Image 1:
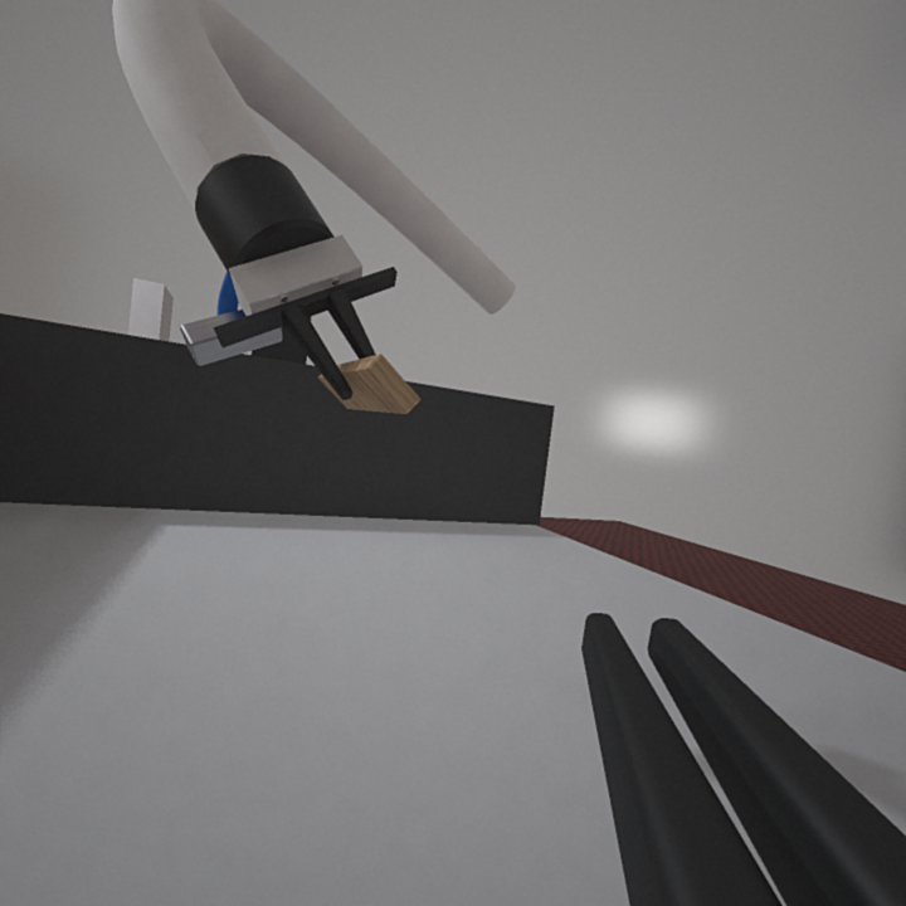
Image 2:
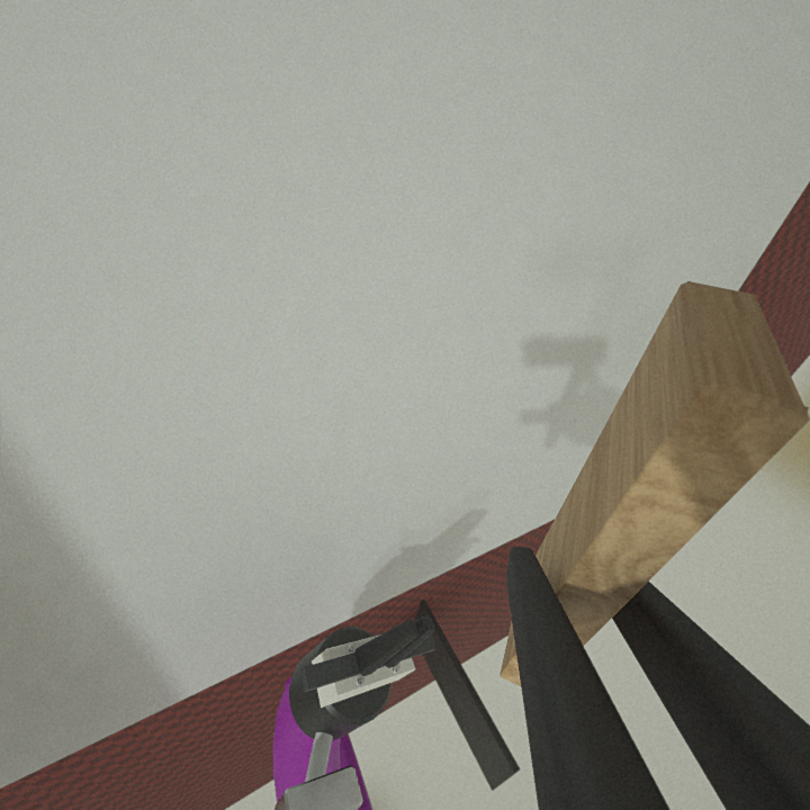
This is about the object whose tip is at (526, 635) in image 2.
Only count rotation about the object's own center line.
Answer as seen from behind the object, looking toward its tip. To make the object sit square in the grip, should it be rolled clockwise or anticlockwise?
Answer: anticlockwise

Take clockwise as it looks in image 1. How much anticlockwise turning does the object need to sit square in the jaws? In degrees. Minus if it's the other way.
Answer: -20
